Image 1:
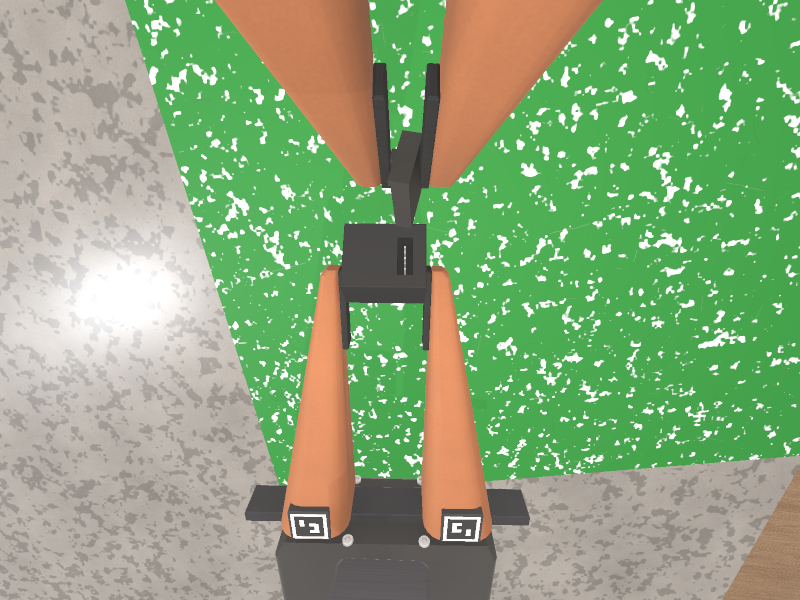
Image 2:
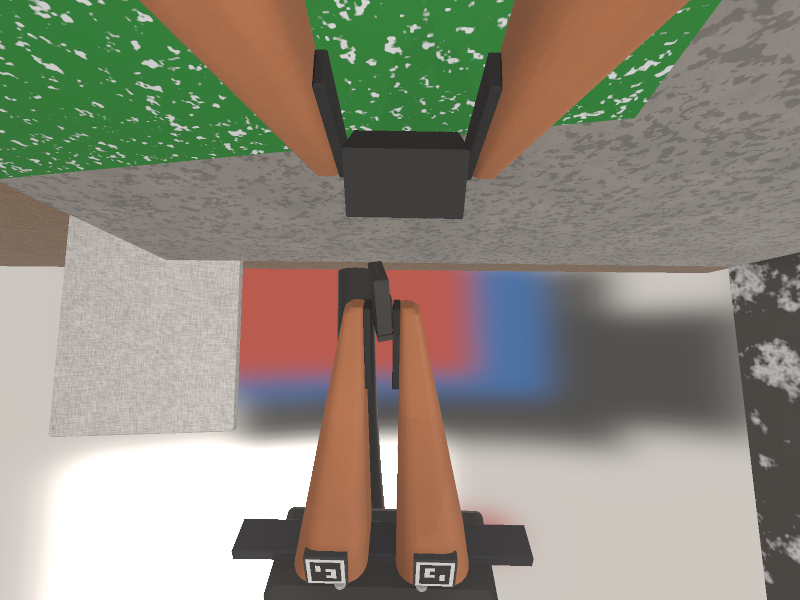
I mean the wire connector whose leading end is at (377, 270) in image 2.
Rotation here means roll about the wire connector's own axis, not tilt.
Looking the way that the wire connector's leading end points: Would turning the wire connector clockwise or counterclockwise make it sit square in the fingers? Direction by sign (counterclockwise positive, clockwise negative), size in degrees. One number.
13
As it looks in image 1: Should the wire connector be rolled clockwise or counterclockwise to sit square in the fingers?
counterclockwise
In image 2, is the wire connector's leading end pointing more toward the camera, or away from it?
toward
